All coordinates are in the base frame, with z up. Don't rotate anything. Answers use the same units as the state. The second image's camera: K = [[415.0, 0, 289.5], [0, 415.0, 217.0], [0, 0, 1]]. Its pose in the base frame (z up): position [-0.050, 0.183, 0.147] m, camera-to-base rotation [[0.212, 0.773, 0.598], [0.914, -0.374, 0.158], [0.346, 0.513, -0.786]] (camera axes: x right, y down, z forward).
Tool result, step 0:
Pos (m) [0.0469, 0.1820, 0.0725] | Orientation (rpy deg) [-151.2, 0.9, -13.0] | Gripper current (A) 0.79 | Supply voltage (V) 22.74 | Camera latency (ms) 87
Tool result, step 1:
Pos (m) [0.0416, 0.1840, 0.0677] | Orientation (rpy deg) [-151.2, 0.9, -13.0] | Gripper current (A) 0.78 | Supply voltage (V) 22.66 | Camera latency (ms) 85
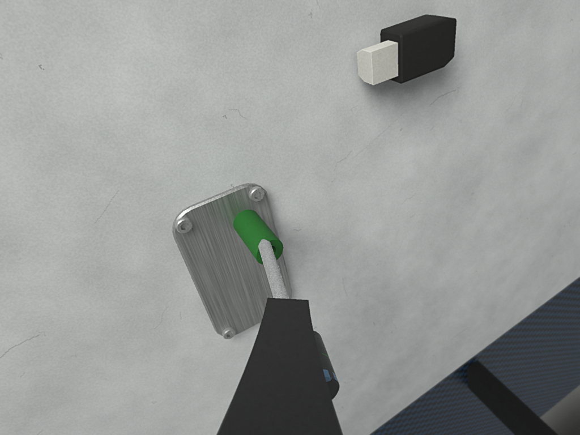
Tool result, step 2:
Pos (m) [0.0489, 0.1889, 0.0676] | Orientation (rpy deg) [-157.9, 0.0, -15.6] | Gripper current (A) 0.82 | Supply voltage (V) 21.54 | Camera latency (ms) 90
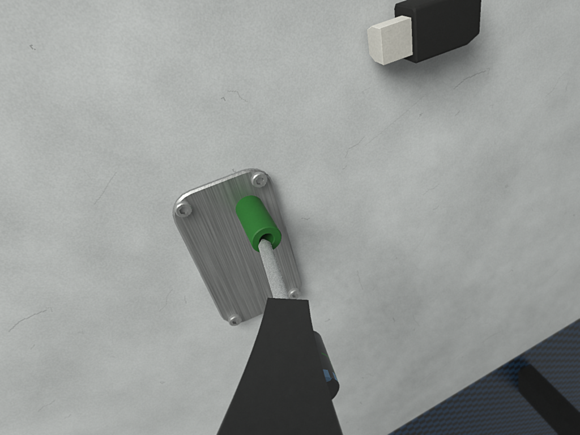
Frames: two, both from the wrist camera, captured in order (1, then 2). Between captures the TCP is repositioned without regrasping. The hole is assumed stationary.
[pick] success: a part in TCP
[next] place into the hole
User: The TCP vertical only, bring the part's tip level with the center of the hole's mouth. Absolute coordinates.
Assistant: [0.0489, 0.1889, 0.0673]
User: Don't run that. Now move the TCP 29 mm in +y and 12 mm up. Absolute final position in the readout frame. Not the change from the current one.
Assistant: [0.0489, 0.2179, 0.0796]
